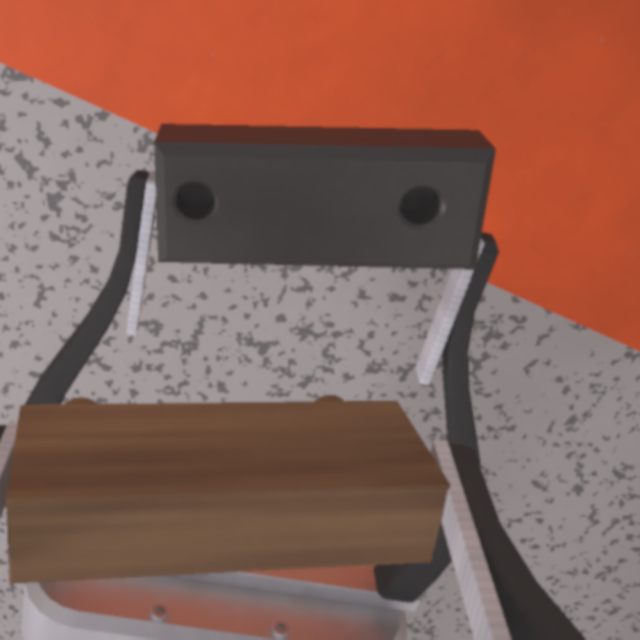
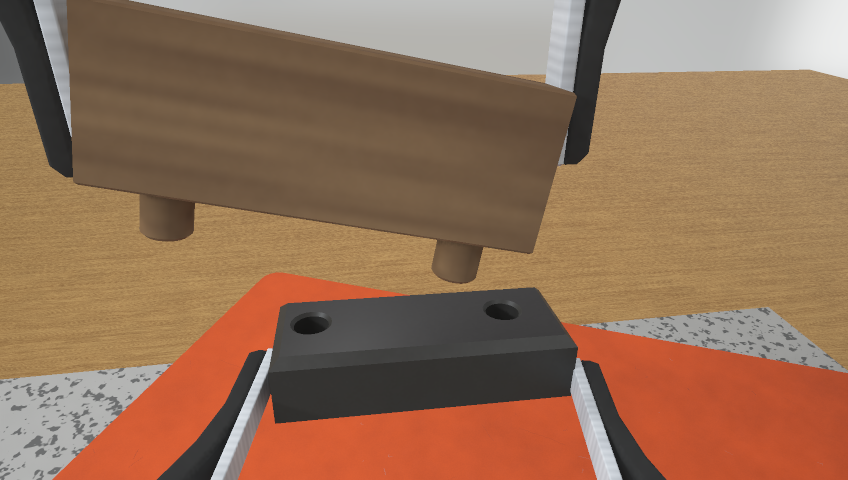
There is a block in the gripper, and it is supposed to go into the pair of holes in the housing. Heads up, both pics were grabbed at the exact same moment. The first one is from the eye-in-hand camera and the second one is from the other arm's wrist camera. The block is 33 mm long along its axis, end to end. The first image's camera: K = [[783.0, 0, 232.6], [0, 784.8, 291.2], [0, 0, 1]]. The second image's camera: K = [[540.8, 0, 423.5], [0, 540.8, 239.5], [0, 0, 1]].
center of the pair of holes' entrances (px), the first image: [308, 205]
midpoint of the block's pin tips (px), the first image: [207, 411]
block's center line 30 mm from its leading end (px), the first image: [232, 522]
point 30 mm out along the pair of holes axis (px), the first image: [318, 268]
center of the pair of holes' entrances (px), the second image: [409, 315]
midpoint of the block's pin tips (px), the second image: [314, 254]
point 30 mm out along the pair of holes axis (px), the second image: [409, 197]
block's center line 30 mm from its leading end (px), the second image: [339, 64]
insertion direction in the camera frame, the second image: [-0.01, 0.91, 0.41]
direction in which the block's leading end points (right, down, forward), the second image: [-0.19, 0.92, 0.34]
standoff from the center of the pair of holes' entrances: 31 mm
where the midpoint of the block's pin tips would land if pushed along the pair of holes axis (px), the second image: [327, 406]
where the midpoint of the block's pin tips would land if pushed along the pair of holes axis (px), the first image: [215, 327]
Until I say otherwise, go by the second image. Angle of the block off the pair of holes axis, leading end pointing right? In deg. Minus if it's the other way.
-11
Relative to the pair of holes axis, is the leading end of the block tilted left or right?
left
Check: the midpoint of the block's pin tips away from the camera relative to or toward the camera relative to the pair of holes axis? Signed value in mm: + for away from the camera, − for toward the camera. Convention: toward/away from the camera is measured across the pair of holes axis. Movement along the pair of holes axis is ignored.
-30
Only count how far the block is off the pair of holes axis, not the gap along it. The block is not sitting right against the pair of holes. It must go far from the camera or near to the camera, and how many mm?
Far from the camera, by 30 mm.
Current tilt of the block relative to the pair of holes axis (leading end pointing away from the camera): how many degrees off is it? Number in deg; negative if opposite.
-3
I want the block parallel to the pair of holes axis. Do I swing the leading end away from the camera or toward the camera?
away
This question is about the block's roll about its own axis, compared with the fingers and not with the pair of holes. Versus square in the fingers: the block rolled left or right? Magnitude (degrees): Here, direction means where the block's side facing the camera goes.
left, 3°
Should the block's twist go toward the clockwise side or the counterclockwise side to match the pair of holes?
counterclockwise
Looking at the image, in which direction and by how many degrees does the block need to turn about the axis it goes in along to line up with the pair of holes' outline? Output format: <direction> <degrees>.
counterclockwise 5
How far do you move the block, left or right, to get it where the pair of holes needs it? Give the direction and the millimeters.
18 mm right
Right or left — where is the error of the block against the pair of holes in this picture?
Left
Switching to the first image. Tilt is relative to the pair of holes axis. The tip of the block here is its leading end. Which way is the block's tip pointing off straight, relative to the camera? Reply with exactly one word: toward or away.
away
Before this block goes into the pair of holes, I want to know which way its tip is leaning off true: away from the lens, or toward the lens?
Away from the lens
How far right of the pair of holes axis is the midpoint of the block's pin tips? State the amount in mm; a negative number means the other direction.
-20
